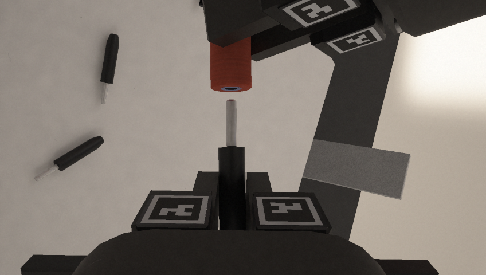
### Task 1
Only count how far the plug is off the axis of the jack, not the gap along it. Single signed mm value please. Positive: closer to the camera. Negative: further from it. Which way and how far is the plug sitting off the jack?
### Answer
-5.1

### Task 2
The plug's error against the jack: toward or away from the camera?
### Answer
Away
